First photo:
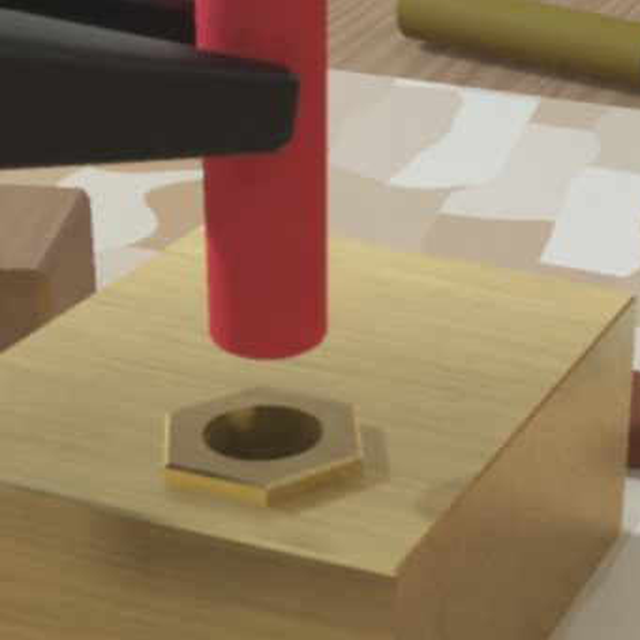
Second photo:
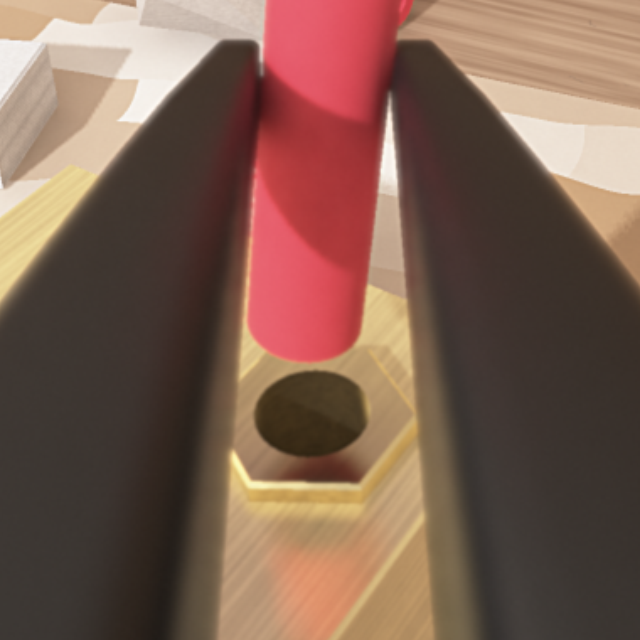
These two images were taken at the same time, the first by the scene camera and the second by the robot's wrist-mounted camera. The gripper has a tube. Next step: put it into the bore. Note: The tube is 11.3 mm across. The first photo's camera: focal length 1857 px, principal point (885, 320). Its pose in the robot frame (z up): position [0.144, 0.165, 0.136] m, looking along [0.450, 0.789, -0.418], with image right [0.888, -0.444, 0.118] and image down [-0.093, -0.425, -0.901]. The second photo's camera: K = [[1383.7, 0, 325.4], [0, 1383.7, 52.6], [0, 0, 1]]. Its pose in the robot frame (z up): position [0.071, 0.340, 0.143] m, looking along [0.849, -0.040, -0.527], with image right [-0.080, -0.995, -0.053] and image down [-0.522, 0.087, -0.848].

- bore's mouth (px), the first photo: (263, 432)
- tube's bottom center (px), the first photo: (268, 328)
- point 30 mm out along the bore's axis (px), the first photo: (256, 159)
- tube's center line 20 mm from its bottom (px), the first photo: (265, 152)
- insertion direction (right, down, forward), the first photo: [-0.12, 0.90, 0.42]
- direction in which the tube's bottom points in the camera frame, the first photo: [-0.16, 0.84, 0.52]
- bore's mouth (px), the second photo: (311, 412)
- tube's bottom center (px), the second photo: (304, 320)
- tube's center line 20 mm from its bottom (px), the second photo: (319, 156)
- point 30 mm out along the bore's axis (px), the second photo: (292, 176)
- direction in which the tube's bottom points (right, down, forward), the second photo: [-0.07, 0.84, 0.53]
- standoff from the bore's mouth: 11.8 mm
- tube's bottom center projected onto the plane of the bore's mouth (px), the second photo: (311, 406)
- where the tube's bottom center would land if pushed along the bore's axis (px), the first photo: (271, 431)
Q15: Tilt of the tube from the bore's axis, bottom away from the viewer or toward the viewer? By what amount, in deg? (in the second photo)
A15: 1 degree away
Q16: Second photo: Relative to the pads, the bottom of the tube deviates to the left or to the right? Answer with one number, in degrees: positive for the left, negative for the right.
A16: 4
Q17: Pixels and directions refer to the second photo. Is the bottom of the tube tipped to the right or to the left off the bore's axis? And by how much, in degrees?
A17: 7 degrees left
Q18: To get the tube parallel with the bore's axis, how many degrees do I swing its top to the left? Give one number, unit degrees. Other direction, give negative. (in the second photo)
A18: 7
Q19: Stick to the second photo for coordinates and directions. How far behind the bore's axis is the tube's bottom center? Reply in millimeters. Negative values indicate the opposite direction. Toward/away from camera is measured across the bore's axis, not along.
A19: 0.7
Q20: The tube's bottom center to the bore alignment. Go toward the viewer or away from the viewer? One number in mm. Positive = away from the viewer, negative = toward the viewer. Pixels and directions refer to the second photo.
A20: -0.7
